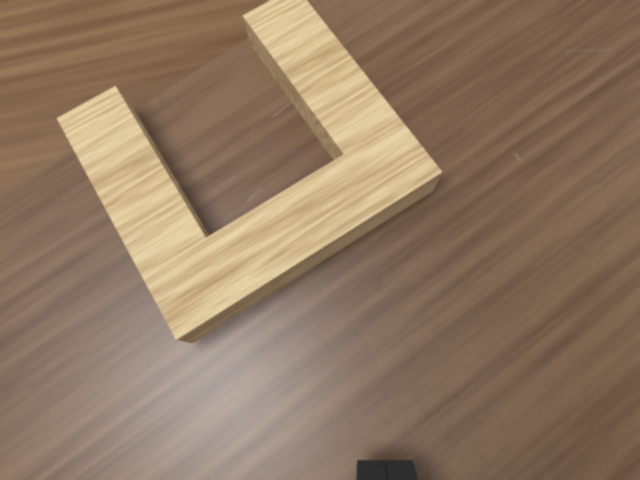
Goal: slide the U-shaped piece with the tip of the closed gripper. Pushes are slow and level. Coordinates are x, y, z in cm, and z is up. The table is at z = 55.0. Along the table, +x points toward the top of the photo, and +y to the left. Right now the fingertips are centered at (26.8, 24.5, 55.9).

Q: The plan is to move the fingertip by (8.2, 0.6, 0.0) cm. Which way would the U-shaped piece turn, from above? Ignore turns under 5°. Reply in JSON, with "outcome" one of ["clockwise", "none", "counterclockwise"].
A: {"outcome": "counterclockwise"}
